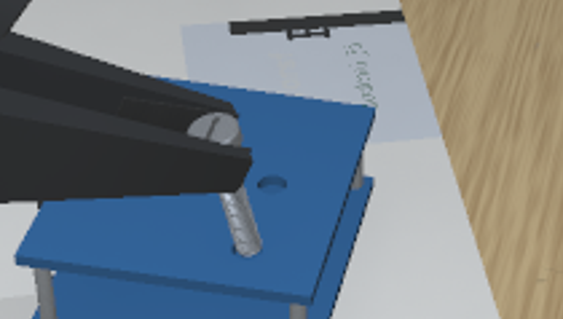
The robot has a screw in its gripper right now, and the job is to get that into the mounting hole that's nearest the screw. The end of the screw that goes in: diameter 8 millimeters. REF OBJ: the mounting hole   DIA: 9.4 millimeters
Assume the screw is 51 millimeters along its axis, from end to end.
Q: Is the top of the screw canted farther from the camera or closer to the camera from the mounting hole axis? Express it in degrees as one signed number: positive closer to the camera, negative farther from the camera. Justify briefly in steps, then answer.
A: If it were straight, the screw would be seen about 47° from end-on
It's seen about 44° from end-on
Its top leans 47 - 44 = 3° closer to the camera, so its tip points farther from the camera
=> 3

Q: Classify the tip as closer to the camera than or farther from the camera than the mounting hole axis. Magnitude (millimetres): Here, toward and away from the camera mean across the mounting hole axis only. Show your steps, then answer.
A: Tip at (249, 247), mounting hole at (246, 249)
Gap along the axis ≈ 2.2 mm
Pushed straight in, it lands at (249, 252)
Its miss has a component of 3.6 px closer to the camera
Scale that way ≈ 2.19 px/mm
Offset = 3.6 / 2.19 = 1.6 mm
=> 1.6 mm closer

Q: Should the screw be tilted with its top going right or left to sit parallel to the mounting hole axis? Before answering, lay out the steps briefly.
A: Tip at (249, 247)
50 mm back along its center line: (213, 132)
If it were straight, that would be at (244, 122)
The difference has a component of 31.8 px left
At about 3.53 px/mm, that's 31.8 / 3.53 = 9.0 mm
Its top leans asin(9.0 / 50) = 10° that way, so its tip points right
=> Right
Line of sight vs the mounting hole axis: 47°
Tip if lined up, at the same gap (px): (246, 244)
